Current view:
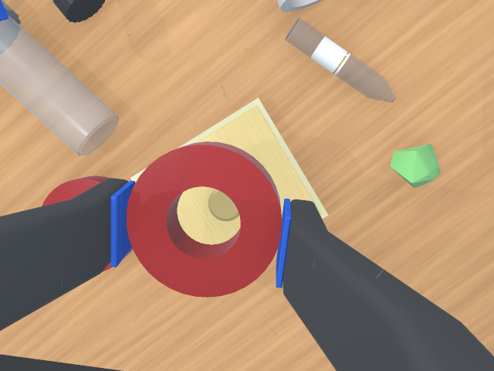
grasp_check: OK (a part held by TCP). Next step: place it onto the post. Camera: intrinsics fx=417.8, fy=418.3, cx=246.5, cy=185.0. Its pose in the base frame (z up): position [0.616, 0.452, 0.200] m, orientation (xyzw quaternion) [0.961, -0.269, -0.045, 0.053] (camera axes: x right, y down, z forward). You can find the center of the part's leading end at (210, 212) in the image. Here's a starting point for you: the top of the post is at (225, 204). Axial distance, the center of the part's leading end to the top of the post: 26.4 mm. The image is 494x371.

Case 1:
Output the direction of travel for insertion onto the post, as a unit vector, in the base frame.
[0.00, 0.00, -1.00]

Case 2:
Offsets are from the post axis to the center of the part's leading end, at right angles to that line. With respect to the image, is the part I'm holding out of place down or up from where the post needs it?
up

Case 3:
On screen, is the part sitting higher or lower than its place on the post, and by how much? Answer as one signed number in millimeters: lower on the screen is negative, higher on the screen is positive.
+2 mm
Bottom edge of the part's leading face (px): (211, 278)
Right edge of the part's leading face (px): (281, 213)
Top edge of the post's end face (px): (225, 189)
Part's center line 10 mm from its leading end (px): (205, 220)
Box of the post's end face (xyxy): [210, 189, 240, 218]
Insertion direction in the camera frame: [0.06, -0.13, 0.99]
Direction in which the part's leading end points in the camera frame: [0.06, -0.17, 0.98]
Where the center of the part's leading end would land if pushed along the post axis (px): (220, 199)
